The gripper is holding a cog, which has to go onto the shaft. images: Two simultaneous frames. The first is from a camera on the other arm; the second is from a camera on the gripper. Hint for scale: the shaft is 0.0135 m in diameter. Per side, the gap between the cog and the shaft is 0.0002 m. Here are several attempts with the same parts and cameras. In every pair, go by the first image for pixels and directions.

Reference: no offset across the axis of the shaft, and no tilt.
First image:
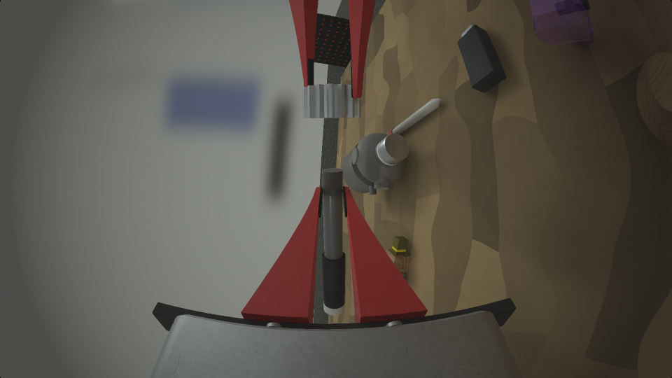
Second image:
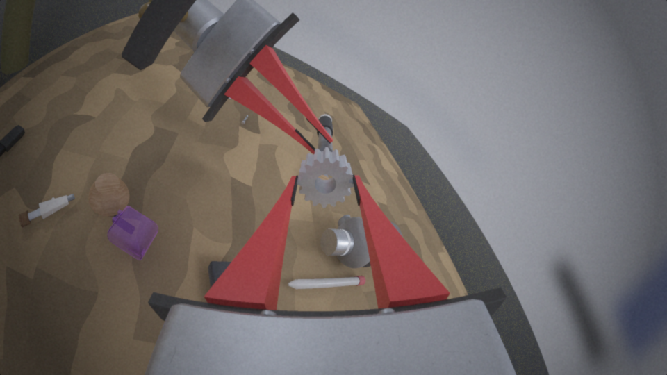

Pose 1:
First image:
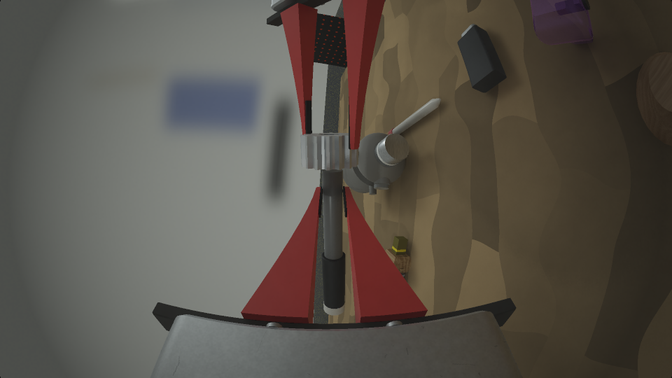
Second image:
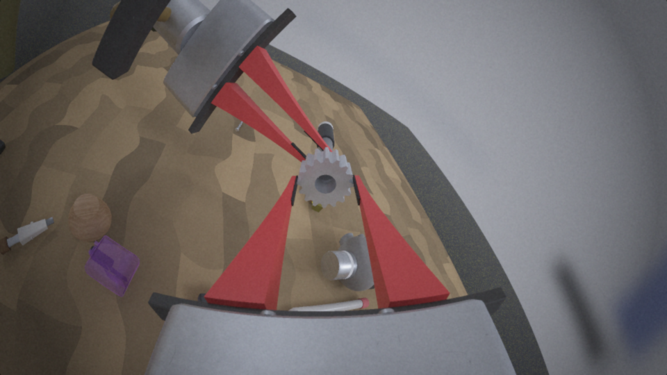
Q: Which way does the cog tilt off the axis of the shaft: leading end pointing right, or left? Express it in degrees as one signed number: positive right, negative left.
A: 0

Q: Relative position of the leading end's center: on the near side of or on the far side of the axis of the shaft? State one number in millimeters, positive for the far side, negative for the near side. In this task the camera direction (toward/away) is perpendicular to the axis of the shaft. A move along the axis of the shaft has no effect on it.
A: -2.2
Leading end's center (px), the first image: x=329, y=164
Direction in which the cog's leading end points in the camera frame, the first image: [0.01, 0.96, 0.28]
